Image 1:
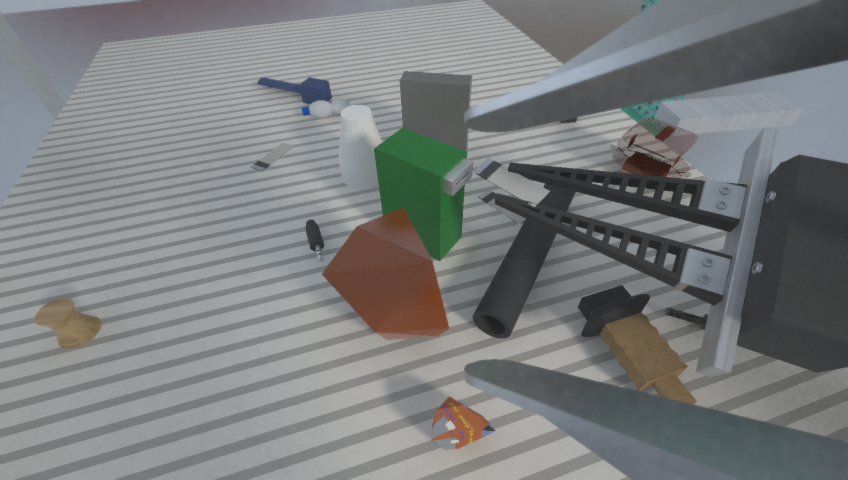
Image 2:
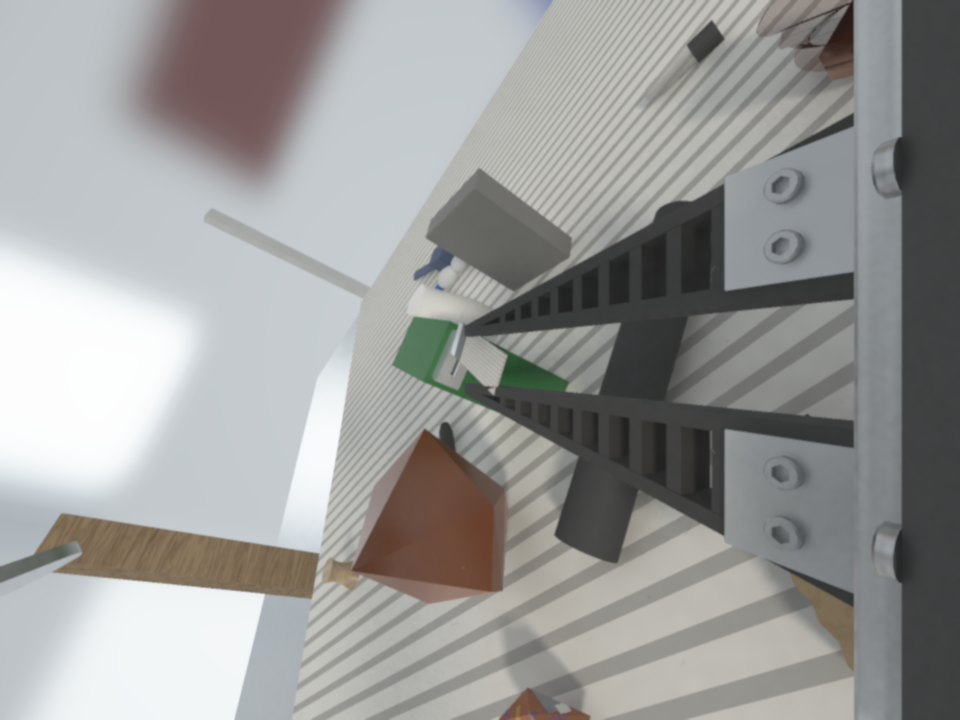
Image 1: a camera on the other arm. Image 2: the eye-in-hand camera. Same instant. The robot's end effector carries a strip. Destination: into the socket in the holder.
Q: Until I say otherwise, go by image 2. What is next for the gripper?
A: Tilt the strip's back end 12 degrees toward the top of the picture and 2 degrees to the far side, pivoting on its tip. Roll it 14 degrees clockwise, as seen from its back end. Move the strip 8.7 mm toward the bottom of the picture and 6.7 mm to the far side. Then push it straight in.
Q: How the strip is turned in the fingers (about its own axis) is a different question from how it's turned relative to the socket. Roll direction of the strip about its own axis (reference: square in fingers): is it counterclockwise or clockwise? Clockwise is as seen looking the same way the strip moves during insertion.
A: clockwise
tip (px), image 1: (481, 164)
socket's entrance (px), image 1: (462, 178)
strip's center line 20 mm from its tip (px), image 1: (508, 180)
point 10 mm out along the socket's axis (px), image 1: (477, 184)
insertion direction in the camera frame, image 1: [-0.82, -0.41, 0.40]
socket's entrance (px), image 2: (458, 360)
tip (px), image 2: (456, 337)
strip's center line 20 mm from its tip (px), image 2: (474, 353)
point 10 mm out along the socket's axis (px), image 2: (468, 363)
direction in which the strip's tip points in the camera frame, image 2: [-0.36, -0.32, 0.88]
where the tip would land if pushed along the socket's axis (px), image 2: (449, 336)
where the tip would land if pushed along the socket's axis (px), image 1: (470, 160)
